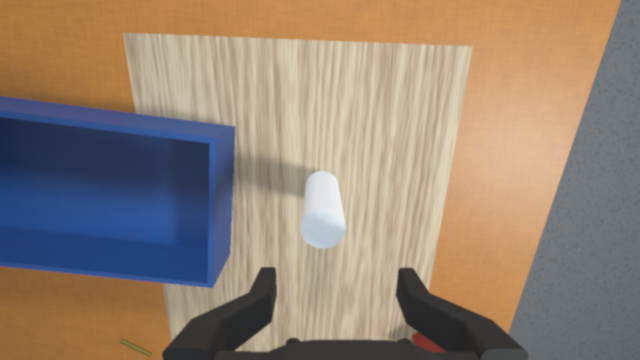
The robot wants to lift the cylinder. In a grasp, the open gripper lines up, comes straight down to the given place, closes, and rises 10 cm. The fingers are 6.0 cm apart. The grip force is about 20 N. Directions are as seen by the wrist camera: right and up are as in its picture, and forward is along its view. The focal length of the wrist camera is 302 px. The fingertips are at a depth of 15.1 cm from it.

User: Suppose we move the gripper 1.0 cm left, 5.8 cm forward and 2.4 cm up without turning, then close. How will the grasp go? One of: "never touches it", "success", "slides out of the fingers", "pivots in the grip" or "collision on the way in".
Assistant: success

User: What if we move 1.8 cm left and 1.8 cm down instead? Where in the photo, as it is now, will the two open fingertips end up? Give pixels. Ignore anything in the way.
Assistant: (241, 319) and (361, 319)

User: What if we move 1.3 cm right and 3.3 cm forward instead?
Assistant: (305, 263) and (403, 264)

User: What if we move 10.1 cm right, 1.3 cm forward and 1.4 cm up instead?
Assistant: (466, 247) and (576, 248)

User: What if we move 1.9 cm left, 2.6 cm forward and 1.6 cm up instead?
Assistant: (251, 239) and (353, 240)

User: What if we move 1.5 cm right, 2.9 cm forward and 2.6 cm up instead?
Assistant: (309, 221) and (410, 222)

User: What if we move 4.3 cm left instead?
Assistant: (190, 282) and (311, 282)

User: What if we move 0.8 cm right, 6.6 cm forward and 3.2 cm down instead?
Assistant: (300, 295) and (384, 296)

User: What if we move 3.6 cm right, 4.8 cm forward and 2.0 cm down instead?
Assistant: (342, 287) and (433, 288)
